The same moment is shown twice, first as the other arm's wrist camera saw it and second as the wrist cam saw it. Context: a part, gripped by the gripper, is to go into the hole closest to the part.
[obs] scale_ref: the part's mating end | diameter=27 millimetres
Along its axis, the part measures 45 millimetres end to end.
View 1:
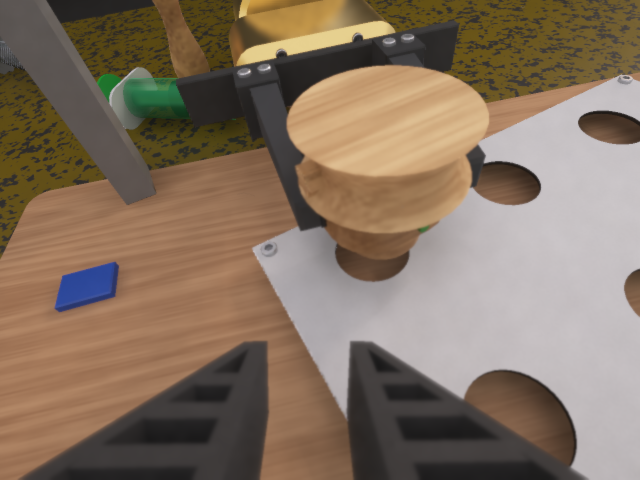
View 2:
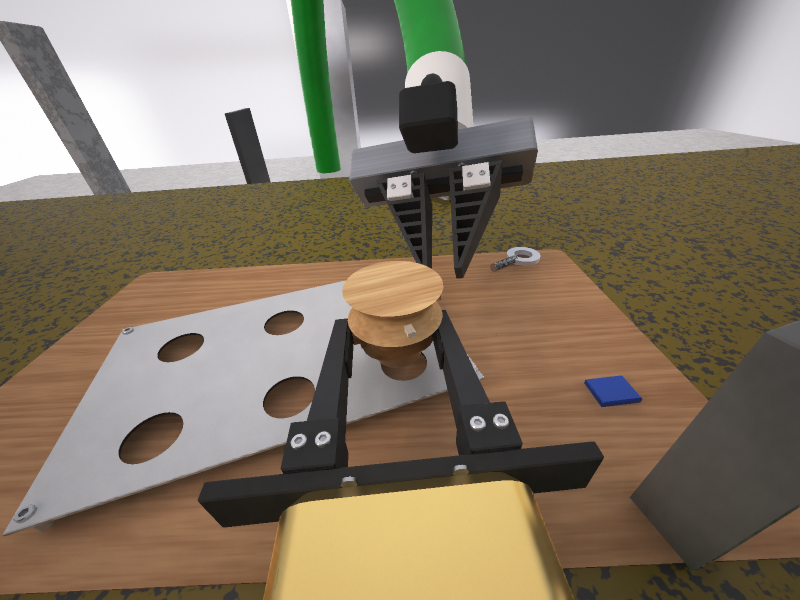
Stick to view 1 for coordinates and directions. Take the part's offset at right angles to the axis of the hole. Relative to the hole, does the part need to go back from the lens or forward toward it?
Forward toward the lens, 1.3 mm.

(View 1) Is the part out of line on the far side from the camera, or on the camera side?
On the far side from the camera, 1.3 mm.

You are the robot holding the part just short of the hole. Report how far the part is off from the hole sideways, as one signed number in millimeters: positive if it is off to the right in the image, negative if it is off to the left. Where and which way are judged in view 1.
+2.7 mm

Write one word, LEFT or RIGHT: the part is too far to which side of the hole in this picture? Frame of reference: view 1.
RIGHT

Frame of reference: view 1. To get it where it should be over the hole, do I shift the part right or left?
left
